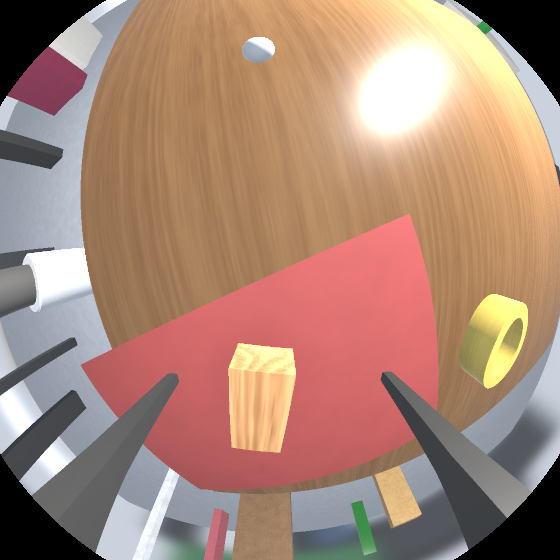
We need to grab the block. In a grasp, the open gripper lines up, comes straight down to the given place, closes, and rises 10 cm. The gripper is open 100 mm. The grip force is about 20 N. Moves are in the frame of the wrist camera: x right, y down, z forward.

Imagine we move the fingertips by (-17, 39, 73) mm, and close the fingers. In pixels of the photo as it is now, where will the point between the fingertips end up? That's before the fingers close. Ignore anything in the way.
(259, 382)

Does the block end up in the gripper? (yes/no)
yes

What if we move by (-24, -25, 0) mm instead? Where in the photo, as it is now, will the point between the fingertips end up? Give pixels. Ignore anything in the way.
(223, 332)

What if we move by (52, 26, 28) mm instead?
(360, 393)

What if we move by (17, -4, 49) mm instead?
(305, 344)
